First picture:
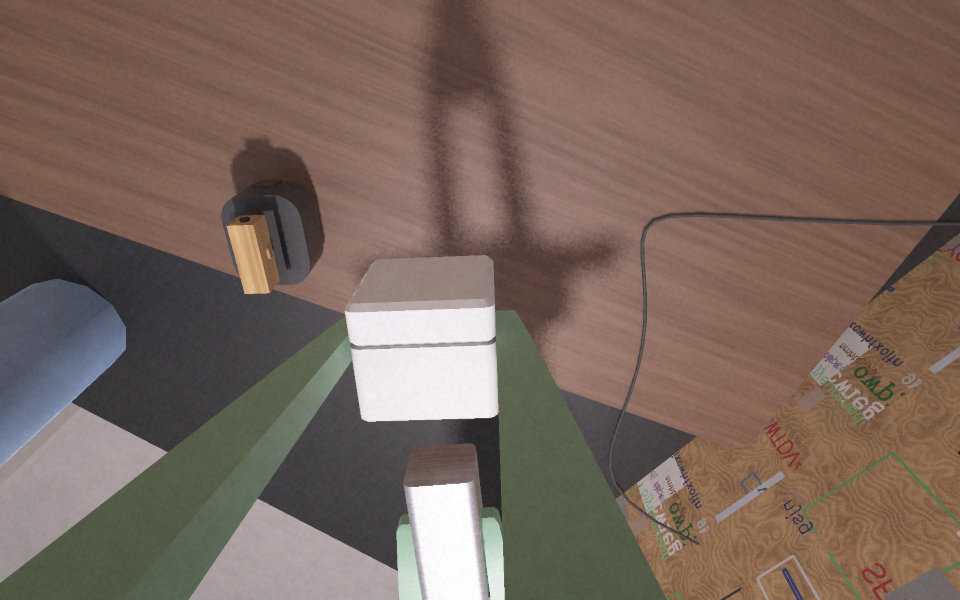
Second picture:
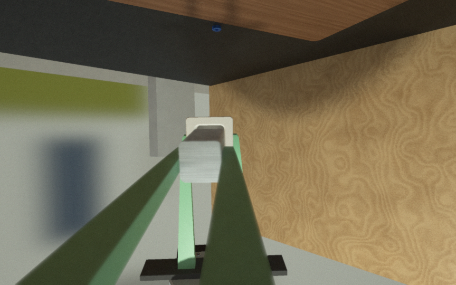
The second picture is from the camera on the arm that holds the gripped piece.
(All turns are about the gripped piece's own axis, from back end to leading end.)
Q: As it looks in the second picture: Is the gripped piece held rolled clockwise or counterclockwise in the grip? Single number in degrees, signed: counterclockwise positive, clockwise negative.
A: 0
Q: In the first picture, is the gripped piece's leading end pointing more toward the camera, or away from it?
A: Toward
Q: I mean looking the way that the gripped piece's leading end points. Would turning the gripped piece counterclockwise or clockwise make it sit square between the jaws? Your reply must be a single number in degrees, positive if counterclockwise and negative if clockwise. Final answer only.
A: 0
